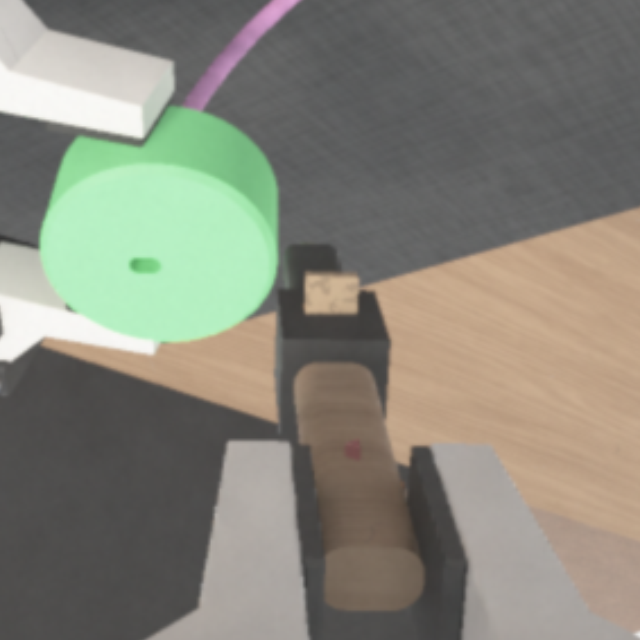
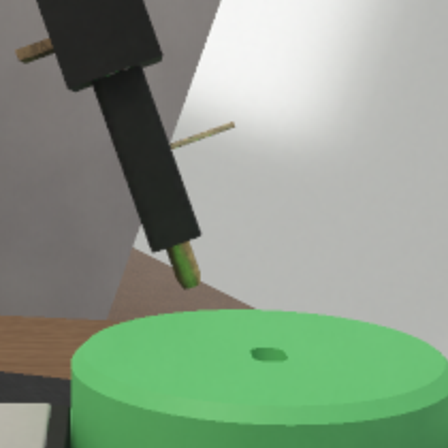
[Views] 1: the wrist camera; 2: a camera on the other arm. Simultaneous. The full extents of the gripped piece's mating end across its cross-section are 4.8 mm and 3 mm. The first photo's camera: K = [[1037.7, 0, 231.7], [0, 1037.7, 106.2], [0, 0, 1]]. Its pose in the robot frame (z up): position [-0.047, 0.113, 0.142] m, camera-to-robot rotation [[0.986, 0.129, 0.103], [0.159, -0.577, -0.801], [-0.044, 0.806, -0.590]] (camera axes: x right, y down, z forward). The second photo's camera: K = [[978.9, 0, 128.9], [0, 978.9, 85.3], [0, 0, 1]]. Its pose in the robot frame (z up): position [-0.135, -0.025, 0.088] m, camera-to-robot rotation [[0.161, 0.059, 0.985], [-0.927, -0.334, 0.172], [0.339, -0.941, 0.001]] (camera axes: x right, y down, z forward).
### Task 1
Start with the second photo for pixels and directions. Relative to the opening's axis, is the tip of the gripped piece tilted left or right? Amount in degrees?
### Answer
right, 20°

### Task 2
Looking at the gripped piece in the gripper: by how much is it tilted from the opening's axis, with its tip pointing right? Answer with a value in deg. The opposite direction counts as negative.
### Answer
+20

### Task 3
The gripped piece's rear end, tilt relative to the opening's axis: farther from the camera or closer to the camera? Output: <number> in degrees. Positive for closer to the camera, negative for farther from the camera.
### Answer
0

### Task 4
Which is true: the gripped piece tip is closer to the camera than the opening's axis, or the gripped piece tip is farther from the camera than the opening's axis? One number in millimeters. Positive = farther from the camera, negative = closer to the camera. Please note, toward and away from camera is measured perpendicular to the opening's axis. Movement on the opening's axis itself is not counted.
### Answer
+24

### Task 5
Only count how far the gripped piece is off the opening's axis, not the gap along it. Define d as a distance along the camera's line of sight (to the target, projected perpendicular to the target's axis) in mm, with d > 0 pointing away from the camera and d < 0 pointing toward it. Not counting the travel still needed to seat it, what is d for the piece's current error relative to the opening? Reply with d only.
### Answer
24
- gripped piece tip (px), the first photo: [308, 249]
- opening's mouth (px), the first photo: [144, 265]
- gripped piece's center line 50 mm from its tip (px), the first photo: [343, 439]
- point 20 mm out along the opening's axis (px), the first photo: [128, 366]
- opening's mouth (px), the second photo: [268, 354]
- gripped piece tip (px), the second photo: [191, 285]
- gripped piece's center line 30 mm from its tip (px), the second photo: [107, 49]
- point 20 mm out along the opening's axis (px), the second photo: [268, 142]
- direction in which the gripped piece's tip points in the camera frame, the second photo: [0.34, 0.94, -0.04]
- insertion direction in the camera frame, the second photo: [0.00, 1.00, -0.01]
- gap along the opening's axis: 2 mm
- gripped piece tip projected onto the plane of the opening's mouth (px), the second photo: [191, 298]
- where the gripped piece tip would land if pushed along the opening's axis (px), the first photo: [308, 242]

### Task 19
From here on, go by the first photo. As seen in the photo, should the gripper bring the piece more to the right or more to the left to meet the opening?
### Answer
It should bring it more to the left.
